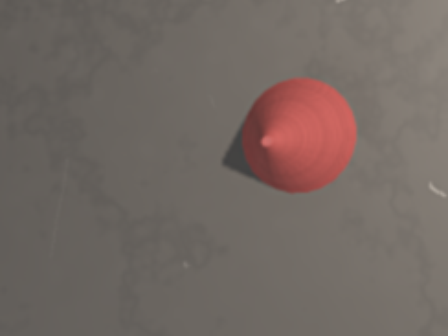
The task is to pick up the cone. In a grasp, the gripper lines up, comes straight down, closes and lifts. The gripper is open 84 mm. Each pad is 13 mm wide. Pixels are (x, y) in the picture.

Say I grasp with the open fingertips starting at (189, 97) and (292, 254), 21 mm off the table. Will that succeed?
No
